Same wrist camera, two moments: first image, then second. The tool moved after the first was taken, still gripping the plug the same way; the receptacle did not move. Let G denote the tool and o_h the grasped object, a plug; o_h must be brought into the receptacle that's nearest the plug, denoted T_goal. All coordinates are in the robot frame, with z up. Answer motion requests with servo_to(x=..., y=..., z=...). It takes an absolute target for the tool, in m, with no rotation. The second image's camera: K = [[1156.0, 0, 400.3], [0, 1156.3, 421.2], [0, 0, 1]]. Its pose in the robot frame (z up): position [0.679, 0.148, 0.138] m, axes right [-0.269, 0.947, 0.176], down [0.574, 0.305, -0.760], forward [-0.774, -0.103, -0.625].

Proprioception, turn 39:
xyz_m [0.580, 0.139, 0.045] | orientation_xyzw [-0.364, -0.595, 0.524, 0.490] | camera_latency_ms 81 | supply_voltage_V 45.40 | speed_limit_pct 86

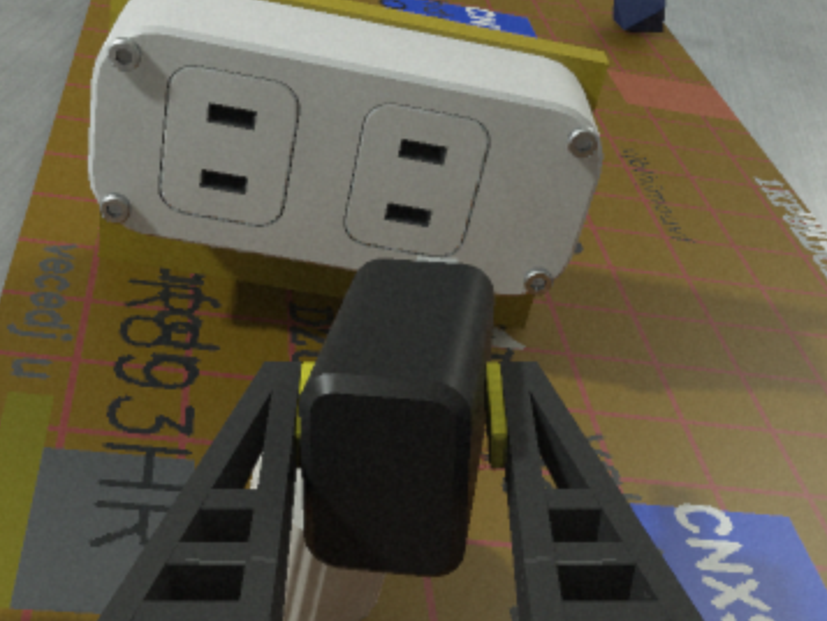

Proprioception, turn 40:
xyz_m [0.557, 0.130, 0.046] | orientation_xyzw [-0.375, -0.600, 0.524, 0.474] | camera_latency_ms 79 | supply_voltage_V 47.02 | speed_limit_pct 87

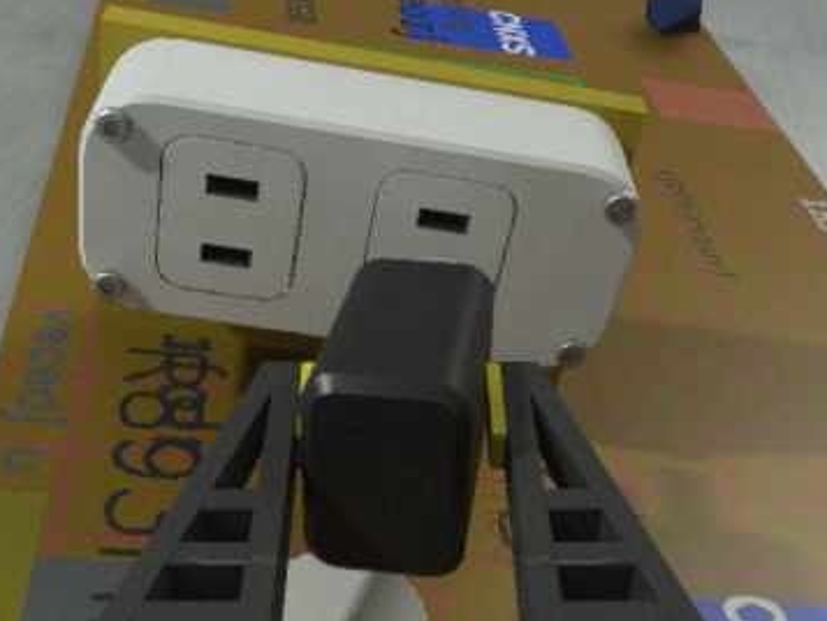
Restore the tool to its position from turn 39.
servo_to(x=0.580, y=0.139, z=0.045)
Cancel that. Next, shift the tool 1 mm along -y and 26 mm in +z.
servo_to(x=0.557, y=0.129, z=0.072)
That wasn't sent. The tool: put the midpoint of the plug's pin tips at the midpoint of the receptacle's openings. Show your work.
Now at [0.557, 0.130, 0.046]
Move by [-0.011, -0.003, 0.001]
x: 0.557 - 0.011 = 0.546
y: 0.130 - 0.003 = 0.127
z: 0.046 + 0.001 = 0.047
Answer: servo_to(x=0.546, y=0.127, z=0.047)
